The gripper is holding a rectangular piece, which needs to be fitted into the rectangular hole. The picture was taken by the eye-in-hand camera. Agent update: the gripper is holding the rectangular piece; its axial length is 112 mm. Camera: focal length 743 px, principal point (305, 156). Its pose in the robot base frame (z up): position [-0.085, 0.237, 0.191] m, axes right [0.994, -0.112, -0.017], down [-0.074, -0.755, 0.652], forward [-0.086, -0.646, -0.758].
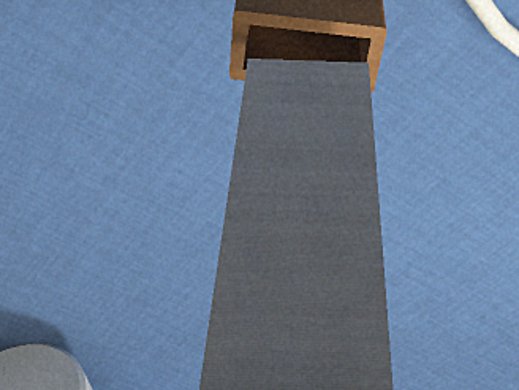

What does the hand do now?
Roll the rectangular piece 5° clockwise, as seen from its rear end. Then slide it straight in.
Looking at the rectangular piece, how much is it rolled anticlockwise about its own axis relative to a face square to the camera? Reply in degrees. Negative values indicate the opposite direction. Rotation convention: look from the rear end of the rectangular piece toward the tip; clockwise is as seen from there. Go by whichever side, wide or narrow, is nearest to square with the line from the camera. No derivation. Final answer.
0
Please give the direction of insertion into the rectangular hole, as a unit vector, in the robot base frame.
[0.00, 0.00, -1.00]
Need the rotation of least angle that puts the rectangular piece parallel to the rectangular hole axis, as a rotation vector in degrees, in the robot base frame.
[0, 0, 0]
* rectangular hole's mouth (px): (306, 54)
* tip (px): (307, 79)
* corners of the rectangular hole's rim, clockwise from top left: (246, 24), (371, 38), (362, 82), (243, 69)
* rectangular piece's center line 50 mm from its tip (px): (301, 260)
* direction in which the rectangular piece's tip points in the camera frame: [0.02, -0.65, 0.76]
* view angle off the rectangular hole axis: 33°
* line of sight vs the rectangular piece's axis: 35°
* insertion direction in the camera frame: [0.02, -0.65, 0.76]
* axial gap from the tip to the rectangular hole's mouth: 9.8 mm
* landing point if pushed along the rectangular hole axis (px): (308, 54)
